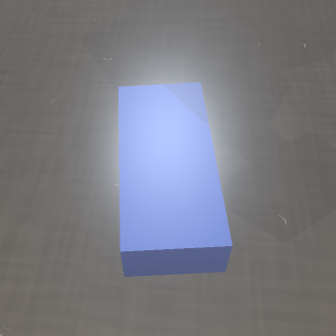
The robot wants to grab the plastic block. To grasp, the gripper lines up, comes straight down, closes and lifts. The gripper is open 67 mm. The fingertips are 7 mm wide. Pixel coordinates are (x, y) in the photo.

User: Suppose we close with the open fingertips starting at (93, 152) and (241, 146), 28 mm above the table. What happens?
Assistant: The fingers miss it, and close on air.
